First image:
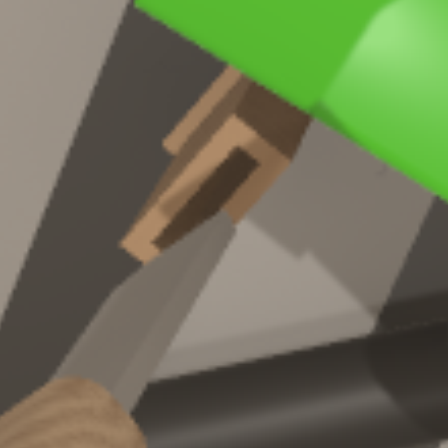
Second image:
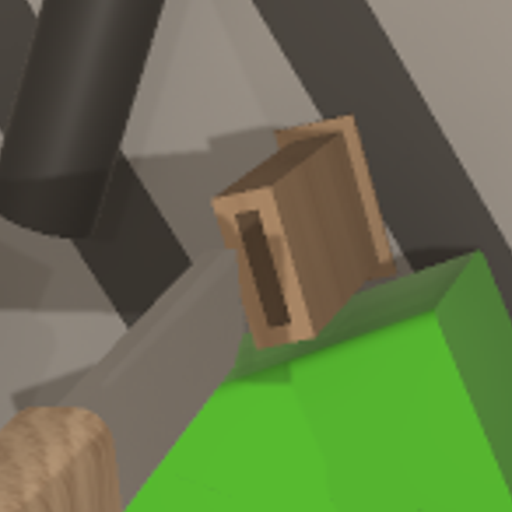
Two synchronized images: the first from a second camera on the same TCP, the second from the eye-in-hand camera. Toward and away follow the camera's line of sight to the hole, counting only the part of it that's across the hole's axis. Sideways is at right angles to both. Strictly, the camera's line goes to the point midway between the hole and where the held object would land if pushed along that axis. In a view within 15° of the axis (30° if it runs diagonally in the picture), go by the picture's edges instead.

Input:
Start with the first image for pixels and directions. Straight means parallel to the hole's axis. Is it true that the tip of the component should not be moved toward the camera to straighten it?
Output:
No
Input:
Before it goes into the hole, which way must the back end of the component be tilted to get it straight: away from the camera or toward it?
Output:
The back end must be tilted 3° away from the camera.
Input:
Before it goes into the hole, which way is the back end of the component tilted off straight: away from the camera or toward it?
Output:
The back end is tilted 3° toward the camera.
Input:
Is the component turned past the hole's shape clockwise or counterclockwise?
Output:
clockwise
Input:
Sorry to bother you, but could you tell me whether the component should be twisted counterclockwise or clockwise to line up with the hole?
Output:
Counterclockwise
